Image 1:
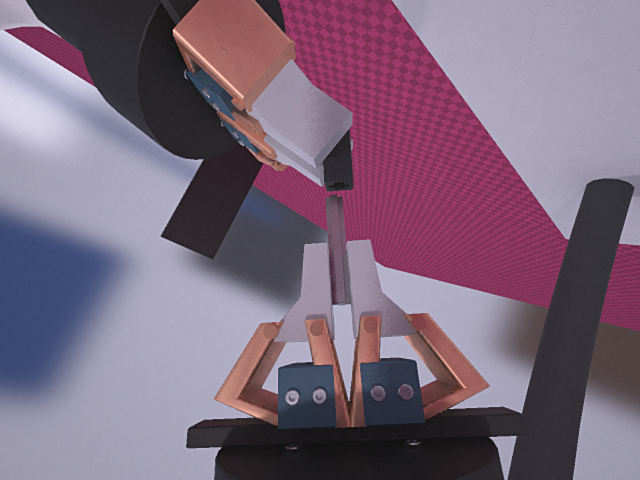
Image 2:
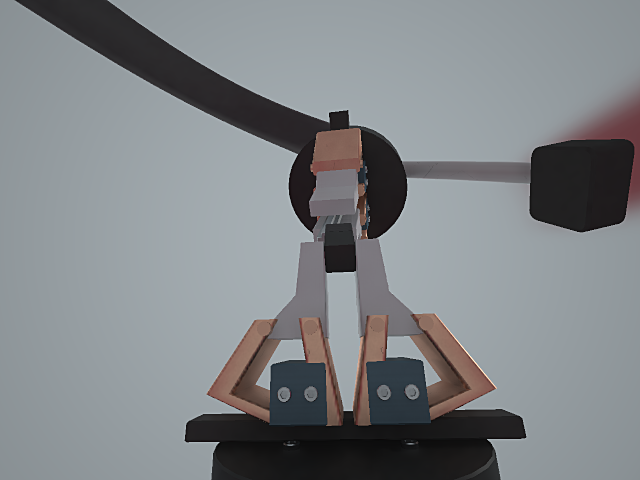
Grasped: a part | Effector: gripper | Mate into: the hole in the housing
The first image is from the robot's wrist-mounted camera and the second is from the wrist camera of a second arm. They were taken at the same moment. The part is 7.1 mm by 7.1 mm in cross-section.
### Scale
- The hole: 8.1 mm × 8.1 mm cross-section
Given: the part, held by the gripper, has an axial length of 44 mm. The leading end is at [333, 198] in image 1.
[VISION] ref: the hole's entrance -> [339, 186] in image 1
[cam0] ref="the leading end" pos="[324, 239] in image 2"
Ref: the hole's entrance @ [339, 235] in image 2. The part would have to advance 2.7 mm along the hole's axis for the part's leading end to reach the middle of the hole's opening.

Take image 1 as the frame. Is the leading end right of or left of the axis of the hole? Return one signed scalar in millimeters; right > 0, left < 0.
-2.5
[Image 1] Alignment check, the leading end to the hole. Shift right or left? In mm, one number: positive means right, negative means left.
2.5
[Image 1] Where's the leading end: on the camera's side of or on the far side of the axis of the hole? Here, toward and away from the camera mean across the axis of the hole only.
Far side
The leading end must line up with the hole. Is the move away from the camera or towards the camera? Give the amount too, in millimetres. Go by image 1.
6.6 mm towards
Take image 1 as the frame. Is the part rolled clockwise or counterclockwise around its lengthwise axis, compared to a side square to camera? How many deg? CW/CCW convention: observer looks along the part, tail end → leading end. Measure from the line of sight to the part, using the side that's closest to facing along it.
Hard to tell from this view: somewhere between 20 deg clockwise and 8 deg counterclockwise. I'd look again from closer, or from another side.
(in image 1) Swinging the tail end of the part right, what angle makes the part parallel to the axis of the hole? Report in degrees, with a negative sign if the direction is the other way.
-1
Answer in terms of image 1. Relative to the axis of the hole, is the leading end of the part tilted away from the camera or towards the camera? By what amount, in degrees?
8 deg away
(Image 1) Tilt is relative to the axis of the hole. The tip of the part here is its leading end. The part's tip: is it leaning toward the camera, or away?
away
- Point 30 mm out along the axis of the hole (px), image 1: [343, 259]
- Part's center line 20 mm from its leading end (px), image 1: [337, 242]
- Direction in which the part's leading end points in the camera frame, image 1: [-0.05, -0.94, 0.34]
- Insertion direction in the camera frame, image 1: [-0.05, -0.98, 0.20]
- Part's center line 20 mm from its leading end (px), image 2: [331, 224]
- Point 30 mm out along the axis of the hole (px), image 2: [338, 215]
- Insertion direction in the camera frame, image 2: [-0.04, 0.37, -0.93]
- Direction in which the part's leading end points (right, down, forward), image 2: [-0.18, 0.39, -0.90]
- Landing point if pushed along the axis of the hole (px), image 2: [324, 242]
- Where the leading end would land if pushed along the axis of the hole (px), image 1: [333, 192]
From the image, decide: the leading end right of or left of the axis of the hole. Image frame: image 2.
Left
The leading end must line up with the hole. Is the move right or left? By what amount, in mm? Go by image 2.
6.3 mm right
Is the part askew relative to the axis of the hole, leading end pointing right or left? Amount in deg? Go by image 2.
8 deg left
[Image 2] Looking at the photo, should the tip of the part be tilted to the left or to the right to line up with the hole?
To the right.
